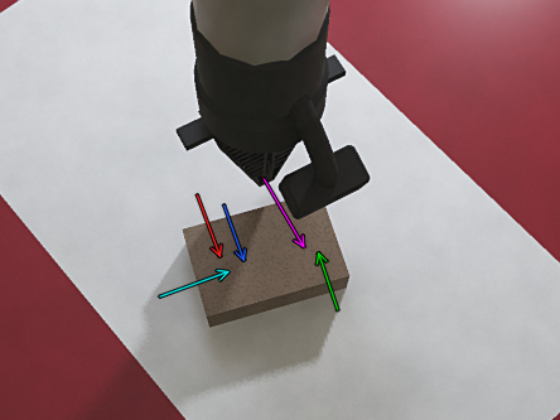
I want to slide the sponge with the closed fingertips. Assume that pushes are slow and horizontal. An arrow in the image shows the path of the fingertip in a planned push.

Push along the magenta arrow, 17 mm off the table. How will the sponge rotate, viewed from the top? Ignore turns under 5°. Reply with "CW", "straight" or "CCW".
CW
